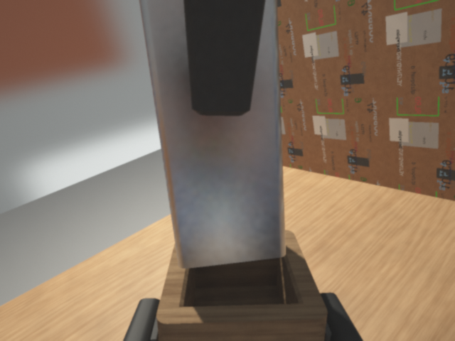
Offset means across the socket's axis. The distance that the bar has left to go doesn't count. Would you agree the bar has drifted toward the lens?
No

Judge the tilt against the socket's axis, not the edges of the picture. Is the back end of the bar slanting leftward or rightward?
It slants leftward.

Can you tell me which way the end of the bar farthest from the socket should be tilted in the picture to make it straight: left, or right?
Right

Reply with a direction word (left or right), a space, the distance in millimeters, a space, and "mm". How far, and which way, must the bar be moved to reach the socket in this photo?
right 3 mm

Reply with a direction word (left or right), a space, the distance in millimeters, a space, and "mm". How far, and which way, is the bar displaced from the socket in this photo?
left 3 mm

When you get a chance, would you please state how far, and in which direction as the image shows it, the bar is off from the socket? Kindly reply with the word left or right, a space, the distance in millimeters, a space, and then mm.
left 3 mm

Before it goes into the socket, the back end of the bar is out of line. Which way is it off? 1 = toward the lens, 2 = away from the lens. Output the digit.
2

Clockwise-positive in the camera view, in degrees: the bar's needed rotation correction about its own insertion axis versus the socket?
3°

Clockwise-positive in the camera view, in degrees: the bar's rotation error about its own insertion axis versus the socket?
-3°

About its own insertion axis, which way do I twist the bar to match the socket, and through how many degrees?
Clockwise, through 3 degrees.
